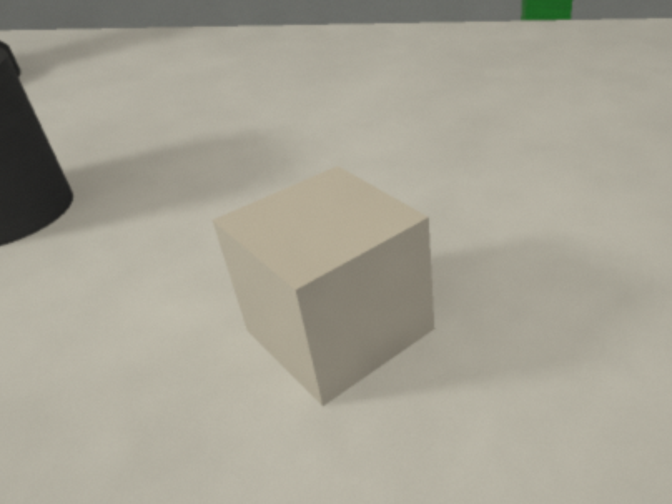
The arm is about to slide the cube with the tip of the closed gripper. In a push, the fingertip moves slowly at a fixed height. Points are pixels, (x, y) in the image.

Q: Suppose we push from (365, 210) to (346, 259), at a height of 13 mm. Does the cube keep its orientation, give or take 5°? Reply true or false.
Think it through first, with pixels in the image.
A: In the image, it goes mostly down.
The center of mass is at (330, 278). Projected to the push's height, it's at (334, 299).
The push's line passes through the center of mass.
Pushing down, through the center of mass, slides it with almost no turn.
Answer: true
